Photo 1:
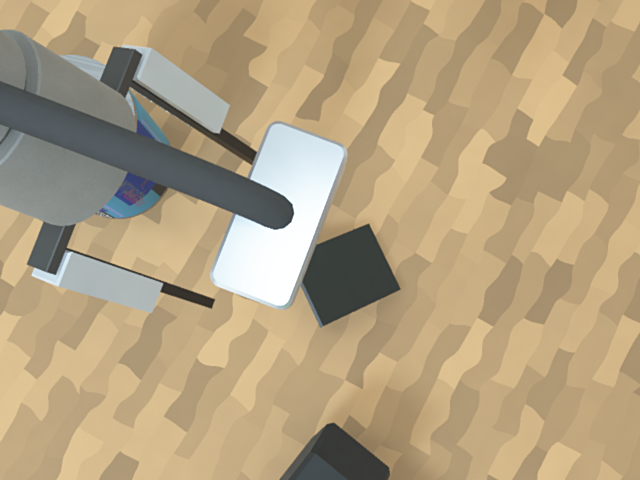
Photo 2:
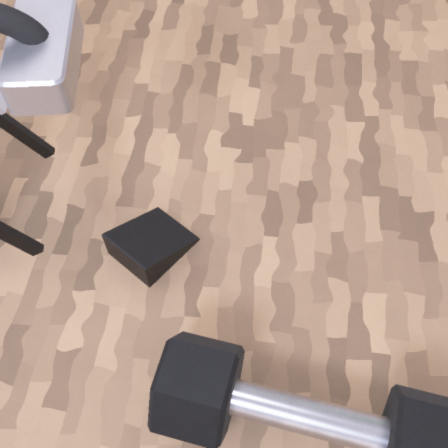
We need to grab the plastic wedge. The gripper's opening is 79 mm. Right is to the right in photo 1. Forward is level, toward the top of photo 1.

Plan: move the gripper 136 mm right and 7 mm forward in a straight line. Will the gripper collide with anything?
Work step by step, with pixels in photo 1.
Path of the gripper's tip: (234, 231) to (474, 218)
Height above the table: 81 mm to 81 mm
Nothing is in the way.
Answer: No.
